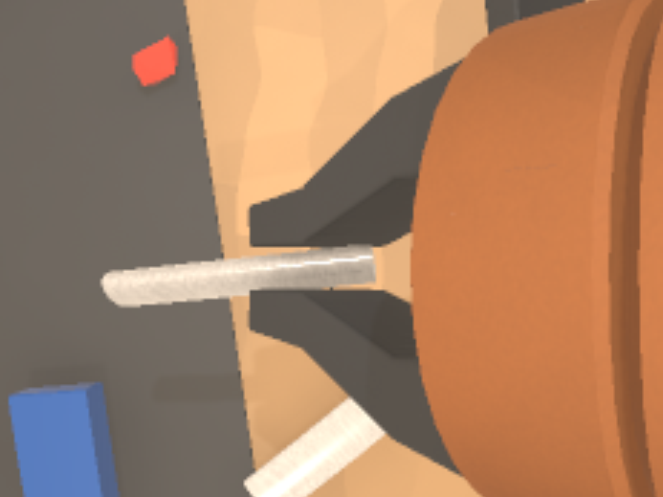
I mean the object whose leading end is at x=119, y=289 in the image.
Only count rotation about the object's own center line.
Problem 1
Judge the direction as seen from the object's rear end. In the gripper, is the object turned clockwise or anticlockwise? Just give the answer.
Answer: Clockwise

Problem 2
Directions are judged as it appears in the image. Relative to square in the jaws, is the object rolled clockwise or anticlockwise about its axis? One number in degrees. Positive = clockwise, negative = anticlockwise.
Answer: 12
